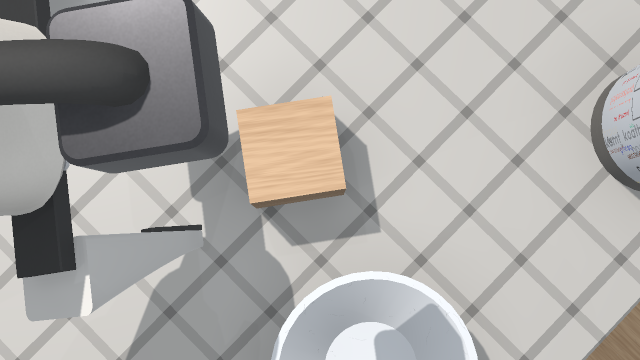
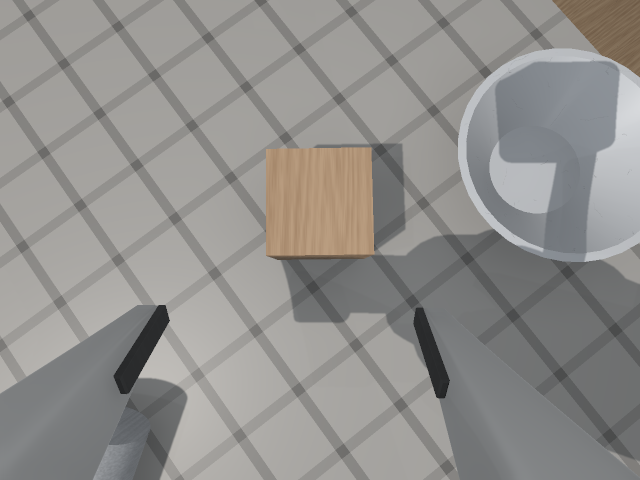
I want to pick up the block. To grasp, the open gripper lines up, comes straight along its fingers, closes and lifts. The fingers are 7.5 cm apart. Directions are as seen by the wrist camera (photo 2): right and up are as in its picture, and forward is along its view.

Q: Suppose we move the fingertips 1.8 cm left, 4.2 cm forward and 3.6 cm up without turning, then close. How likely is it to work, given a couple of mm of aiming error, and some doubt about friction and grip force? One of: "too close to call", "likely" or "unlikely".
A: unlikely

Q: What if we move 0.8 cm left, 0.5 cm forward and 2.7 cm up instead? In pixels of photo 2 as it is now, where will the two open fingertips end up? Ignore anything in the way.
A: (149, 223) and (385, 225)

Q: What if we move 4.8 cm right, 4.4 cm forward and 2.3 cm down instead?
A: (322, 345) and (497, 347)

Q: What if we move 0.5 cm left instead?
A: (150, 312) and (396, 314)

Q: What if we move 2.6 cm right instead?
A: (254, 312) and (500, 314)

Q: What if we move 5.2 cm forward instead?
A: (217, 288) and (383, 290)

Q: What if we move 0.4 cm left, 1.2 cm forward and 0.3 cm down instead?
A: (172, 314) and (393, 316)

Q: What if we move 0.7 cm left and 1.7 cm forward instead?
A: (169, 302) and (381, 304)
